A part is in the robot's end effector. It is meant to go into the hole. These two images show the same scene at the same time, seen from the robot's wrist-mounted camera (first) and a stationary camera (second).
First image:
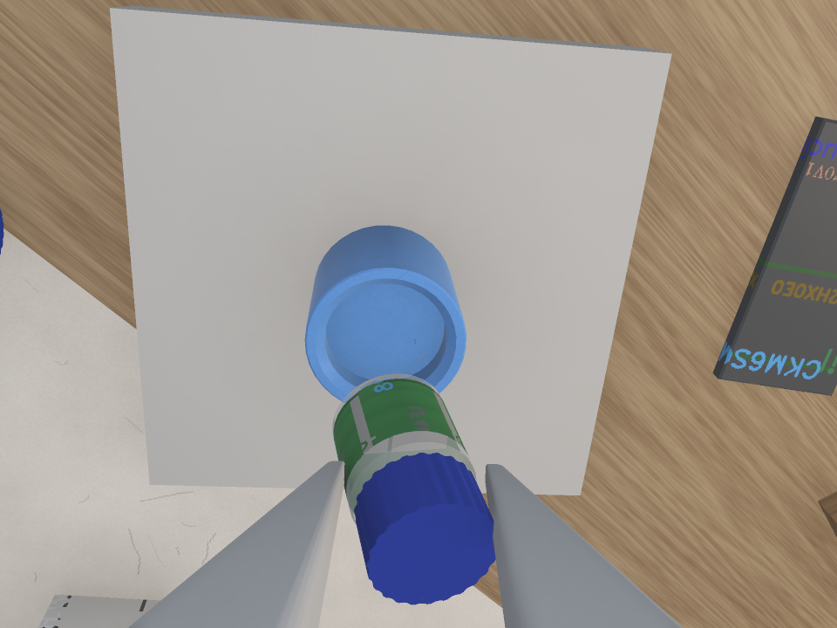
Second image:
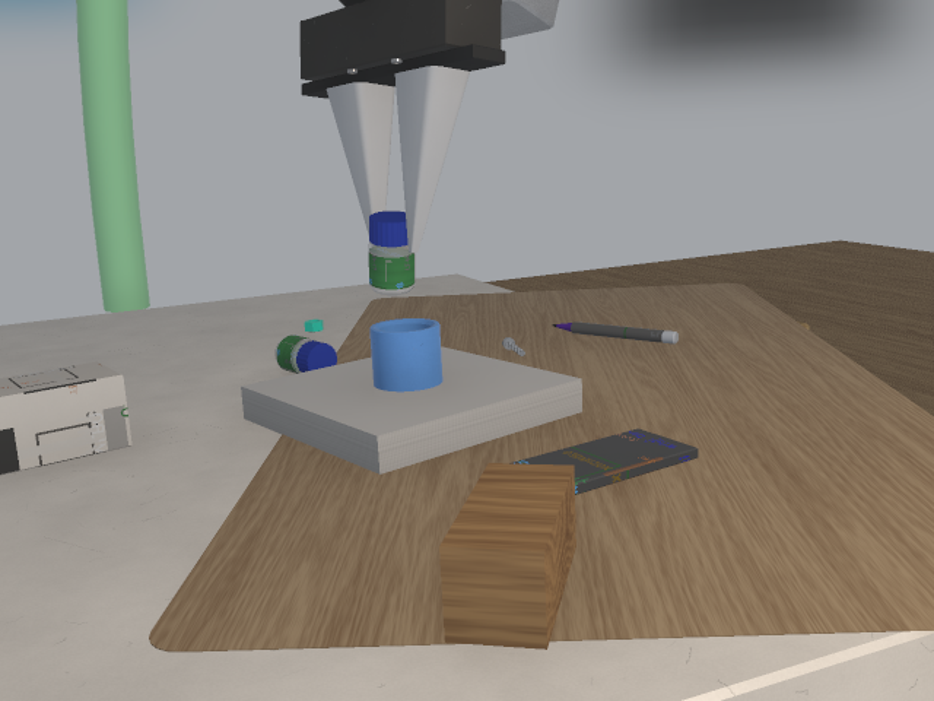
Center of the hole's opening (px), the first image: [386, 344]
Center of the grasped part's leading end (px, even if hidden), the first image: [387, 416]
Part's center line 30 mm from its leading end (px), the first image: [423, 524]
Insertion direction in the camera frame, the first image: [-0.06, -0.41, 0.91]
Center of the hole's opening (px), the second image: [404, 325]
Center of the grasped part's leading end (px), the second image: [392, 289]
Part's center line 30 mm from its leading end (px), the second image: [391, 230]
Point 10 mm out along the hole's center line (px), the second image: [403, 305]
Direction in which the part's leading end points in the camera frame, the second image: [-0.02, 0.92, 0.40]
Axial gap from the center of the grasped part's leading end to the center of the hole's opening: 19.3 mm
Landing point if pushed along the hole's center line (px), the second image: [394, 327]
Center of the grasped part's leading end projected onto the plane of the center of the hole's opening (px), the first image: [385, 369]
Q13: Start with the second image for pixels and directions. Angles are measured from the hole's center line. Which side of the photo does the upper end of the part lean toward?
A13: The right.
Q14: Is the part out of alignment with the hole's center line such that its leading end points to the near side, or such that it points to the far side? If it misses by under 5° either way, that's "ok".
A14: Far side
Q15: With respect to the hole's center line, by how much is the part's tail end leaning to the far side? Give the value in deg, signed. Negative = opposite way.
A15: -10
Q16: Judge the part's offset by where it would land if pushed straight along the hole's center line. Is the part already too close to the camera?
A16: Yes
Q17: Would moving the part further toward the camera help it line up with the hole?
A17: No
